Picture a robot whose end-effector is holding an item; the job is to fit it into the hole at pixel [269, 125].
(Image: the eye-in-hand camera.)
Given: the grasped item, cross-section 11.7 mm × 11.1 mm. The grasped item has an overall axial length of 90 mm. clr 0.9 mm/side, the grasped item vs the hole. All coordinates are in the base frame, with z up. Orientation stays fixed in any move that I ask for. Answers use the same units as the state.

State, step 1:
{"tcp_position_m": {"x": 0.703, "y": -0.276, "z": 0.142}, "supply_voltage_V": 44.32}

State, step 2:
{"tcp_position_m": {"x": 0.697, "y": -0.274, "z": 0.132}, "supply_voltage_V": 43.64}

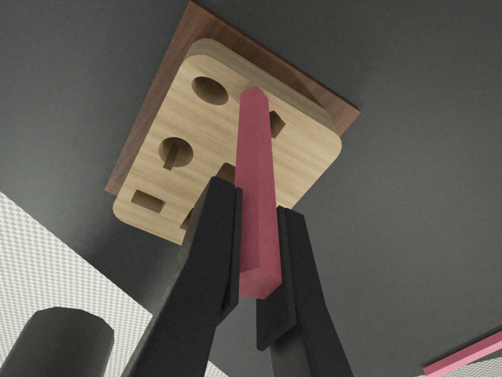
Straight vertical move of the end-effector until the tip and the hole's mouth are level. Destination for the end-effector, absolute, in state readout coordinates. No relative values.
{"x": 0.697, "y": -0.274, "z": 0.130}

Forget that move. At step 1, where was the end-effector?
{"x": 0.703, "y": -0.276, "z": 0.142}

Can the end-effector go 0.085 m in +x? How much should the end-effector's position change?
{"x": 0.085, "y": 0.000, "z": 0.000}
